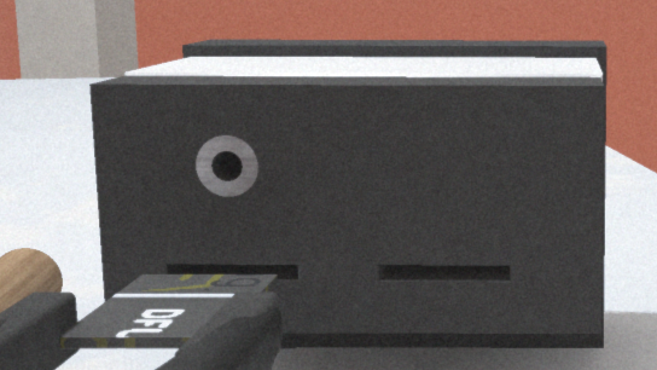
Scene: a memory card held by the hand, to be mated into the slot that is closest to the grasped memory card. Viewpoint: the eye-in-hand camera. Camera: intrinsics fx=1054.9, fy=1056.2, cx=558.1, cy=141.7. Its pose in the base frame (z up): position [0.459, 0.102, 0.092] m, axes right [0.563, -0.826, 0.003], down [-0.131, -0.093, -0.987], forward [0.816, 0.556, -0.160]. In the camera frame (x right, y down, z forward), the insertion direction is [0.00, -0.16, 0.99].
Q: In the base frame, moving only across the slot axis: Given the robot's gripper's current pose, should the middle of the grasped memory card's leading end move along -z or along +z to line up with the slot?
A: -z

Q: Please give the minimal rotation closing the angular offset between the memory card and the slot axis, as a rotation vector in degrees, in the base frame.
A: [0, 0, 0]

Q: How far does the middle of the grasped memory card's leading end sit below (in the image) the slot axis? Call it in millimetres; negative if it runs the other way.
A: -2

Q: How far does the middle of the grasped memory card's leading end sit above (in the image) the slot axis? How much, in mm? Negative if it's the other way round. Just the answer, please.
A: 2

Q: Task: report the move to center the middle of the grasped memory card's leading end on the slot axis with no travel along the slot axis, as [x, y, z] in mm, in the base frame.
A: [0.2, -0.3, -1.8]

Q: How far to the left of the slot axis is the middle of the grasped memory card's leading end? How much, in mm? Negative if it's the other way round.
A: 0

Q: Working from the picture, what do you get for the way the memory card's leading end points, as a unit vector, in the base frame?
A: [0.83, 0.56, 0.00]

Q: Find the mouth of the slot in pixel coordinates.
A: (232, 272)

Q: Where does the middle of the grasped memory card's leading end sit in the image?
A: (210, 280)

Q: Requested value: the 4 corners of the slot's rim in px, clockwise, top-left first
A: (166, 264), (297, 265), (298, 279), (167, 279)

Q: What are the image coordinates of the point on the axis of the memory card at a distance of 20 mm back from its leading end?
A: (169, 316)

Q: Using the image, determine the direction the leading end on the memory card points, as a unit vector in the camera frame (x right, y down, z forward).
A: [0.00, -0.16, 0.99]

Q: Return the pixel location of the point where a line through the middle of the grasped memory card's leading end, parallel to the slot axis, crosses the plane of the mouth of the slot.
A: (229, 262)

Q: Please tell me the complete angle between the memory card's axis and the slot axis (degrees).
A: 0
